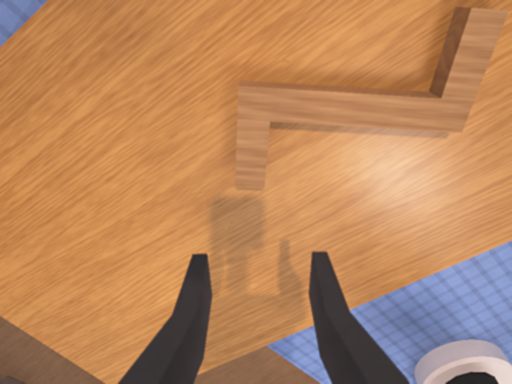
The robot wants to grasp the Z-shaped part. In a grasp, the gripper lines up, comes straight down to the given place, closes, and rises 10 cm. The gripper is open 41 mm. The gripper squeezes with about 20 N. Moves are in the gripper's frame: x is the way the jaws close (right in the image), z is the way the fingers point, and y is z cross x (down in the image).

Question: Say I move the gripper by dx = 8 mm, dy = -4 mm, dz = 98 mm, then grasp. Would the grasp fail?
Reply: Yes.
